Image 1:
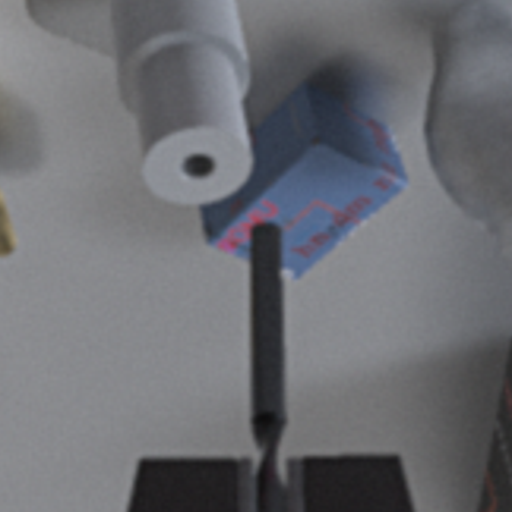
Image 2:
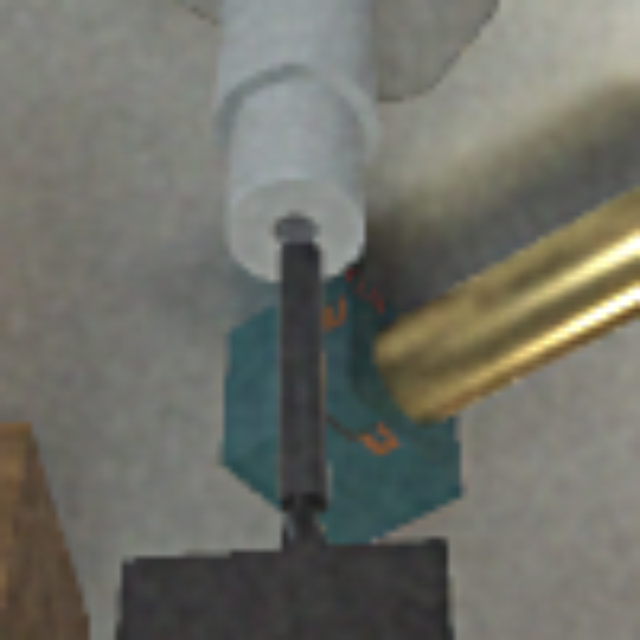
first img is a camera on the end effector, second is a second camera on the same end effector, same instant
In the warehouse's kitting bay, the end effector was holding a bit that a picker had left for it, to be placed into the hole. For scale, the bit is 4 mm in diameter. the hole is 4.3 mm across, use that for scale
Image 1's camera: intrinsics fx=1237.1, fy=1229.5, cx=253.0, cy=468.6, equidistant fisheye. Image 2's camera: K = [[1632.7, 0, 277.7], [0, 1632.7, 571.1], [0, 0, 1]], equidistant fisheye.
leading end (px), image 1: (265, 229)
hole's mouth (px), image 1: (197, 167)
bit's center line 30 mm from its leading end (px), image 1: (268, 440)
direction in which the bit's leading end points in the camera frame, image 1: [-0.01, -0.86, 0.50]
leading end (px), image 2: (299, 250)
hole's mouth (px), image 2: (295, 233)
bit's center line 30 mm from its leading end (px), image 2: (304, 530)
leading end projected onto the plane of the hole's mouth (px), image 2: (300, 177)
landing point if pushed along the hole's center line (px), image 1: (253, 167)
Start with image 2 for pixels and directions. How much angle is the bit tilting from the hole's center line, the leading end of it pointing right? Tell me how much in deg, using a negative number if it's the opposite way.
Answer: -1
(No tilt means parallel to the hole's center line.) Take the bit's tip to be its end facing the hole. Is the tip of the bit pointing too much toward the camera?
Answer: Yes
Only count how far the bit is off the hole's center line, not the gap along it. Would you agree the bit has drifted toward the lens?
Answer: Yes
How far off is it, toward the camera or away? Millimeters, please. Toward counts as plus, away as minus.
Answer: +7.1 mm
